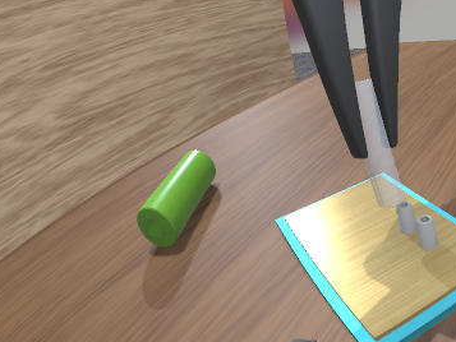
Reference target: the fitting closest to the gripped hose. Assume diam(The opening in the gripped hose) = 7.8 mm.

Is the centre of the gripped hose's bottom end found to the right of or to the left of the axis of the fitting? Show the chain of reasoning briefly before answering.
Lower end at (392, 202), fitting at (403, 204)
Gap along the axis ≈ 1.4 mm
Pushed straight on, it lands at (392, 204)
Its miss has a component of 10.7 px to the left
Scale that way ≈ 2.42 px/mm
Offset = 10.7 / 2.42 = 4.4 mm
Final answer: left

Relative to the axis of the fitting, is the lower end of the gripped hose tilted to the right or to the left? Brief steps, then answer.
Lower end at (392, 202)
50 mm back along its center line: (357, 83)
If it were straight, that would be at (369, 85)
The difference has a component of 12.5 px to the left
At about 2.66 px/mm, that's 12.5 / 2.66 = 4.7 mm
Its upper end leans asin(4.7 / 50) = 5° that way, so its lower end points to the right
Final answer: right

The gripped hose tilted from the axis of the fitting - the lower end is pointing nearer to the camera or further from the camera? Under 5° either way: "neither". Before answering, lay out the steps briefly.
If it were straight, the gripped hose would be seen about 57° from end-on
It's seen about 69° from end-on
Its upper end leans 69 - 57 = 12° further from the camera, so its lower end points nearer to the camera
Final answer: nearer
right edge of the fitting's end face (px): (410, 203)
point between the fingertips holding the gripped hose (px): (375, 152)
